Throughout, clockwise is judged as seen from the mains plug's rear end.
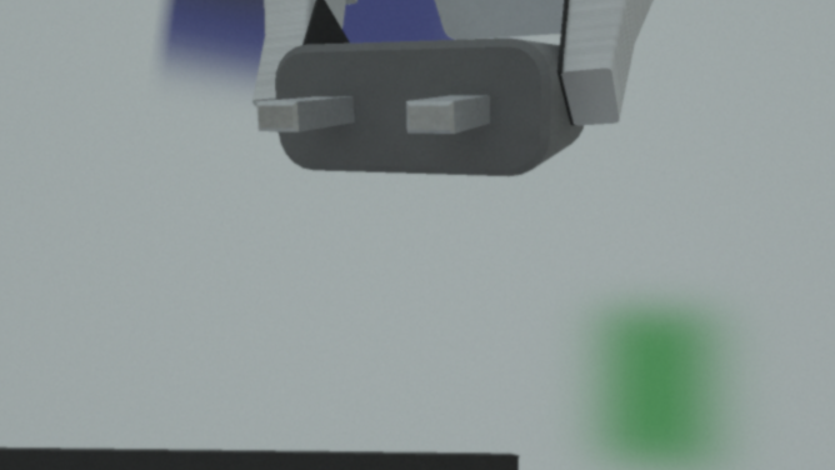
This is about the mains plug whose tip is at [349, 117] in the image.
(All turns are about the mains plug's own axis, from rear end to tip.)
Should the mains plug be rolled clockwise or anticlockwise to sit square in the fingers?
Clockwise
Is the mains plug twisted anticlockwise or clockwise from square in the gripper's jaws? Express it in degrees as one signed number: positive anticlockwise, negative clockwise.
4
